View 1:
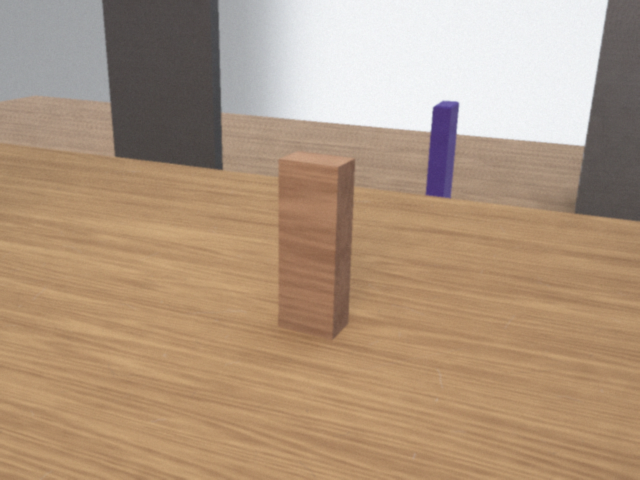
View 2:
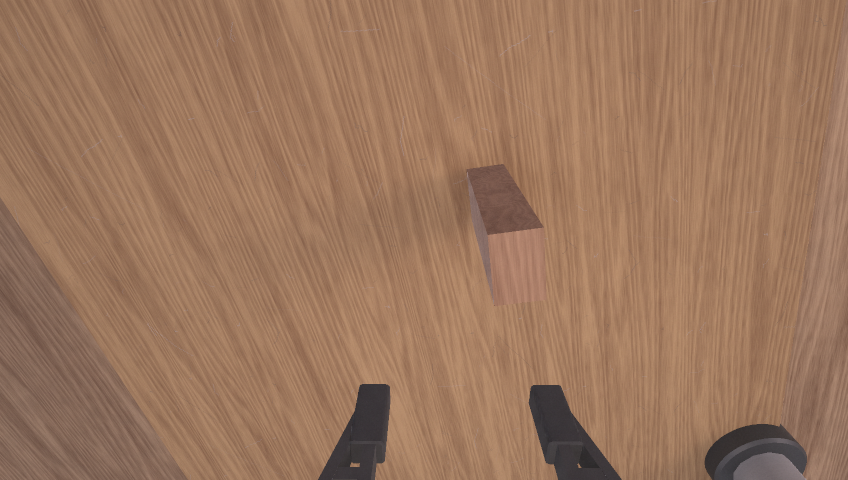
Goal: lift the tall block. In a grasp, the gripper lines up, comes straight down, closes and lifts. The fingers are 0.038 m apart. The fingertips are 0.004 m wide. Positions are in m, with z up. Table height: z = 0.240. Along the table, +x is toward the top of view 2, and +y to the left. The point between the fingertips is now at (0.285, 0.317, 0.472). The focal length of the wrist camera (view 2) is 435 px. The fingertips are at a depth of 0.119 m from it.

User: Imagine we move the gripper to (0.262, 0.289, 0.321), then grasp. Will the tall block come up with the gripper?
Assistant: No

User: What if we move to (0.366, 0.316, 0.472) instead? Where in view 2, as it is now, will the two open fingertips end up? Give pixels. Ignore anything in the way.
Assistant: (380, 76) and (574, 76)

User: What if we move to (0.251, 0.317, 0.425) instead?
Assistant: (401, 372) and (495, 373)

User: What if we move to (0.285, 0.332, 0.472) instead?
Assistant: (337, 393) and (476, 394)

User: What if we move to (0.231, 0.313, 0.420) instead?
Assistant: (412, 399) and (499, 400)
